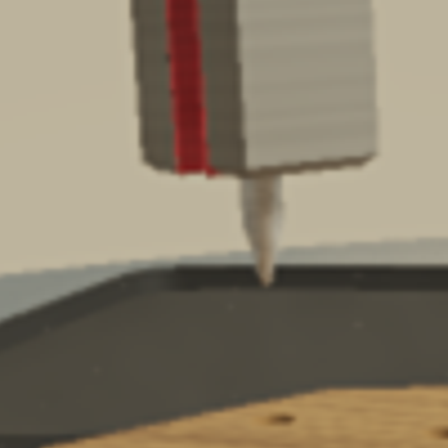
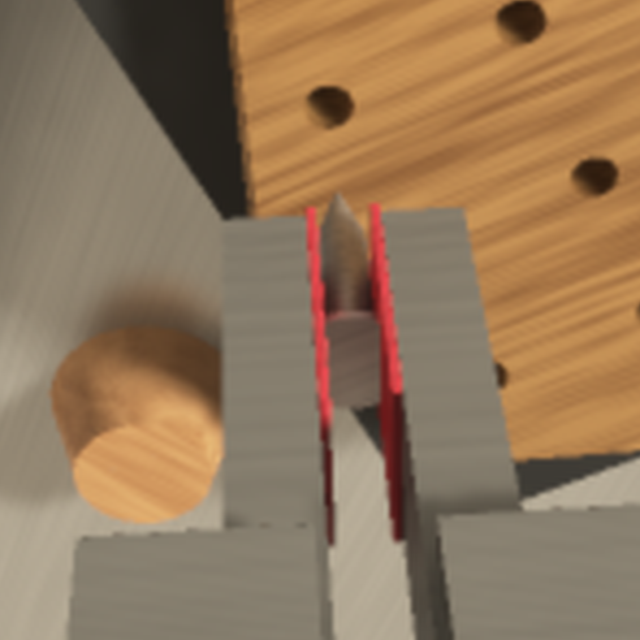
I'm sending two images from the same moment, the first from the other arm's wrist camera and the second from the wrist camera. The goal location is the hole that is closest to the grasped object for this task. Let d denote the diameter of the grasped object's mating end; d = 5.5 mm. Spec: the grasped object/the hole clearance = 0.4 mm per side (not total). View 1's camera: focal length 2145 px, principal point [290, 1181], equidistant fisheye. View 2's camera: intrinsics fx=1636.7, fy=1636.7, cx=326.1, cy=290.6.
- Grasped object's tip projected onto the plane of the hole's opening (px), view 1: [273, 419]
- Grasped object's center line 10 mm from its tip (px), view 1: [262, 208]
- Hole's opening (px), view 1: [273, 419]
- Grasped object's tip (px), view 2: [336, 195]
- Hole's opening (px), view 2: [328, 107]
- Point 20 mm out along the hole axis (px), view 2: [337, 204]
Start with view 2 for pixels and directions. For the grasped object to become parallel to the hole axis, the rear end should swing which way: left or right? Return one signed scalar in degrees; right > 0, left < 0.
0
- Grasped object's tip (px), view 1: [266, 283]
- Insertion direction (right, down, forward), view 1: [0.05, 0.84, 0.53]
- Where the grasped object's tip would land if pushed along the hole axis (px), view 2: [328, 107]
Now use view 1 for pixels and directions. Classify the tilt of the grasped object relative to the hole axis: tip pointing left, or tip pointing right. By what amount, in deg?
0°
